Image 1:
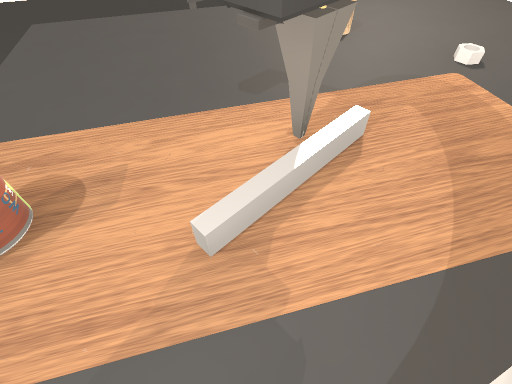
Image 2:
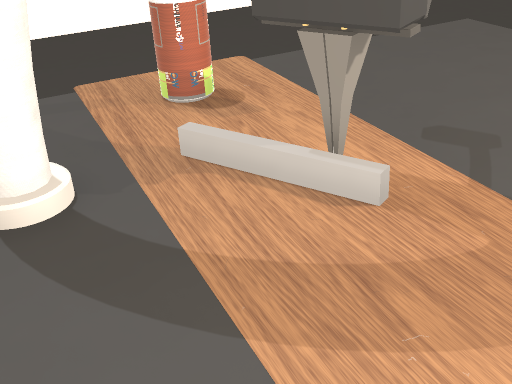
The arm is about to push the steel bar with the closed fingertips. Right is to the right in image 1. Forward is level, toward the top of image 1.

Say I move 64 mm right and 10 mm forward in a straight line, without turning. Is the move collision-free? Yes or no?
No
